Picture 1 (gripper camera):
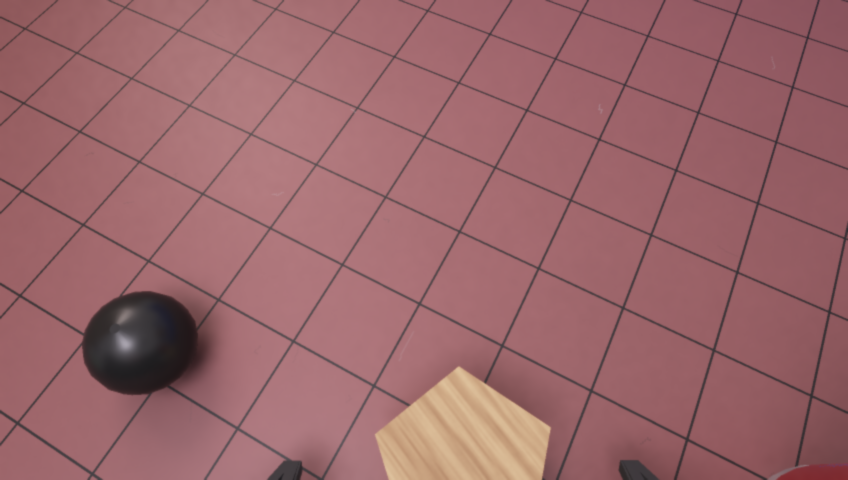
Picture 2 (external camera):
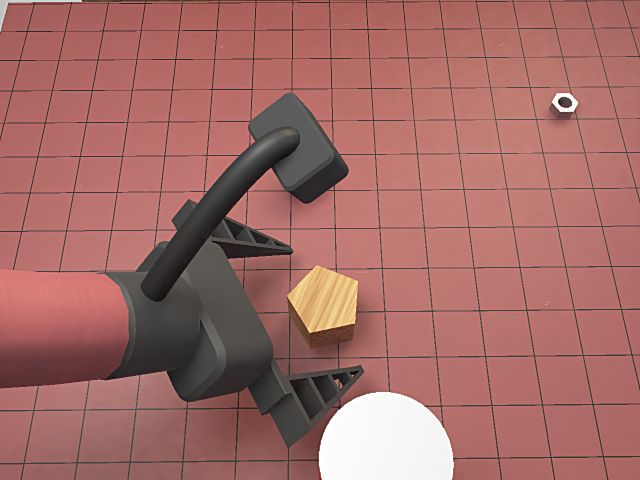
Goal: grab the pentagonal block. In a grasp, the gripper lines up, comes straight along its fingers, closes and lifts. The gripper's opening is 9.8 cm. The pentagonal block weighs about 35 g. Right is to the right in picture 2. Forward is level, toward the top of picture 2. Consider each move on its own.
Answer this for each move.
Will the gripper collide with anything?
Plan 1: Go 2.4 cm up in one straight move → No
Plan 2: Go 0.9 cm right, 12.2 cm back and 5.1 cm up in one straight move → Yes
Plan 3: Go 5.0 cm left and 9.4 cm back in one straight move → No
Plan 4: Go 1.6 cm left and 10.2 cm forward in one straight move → Yes
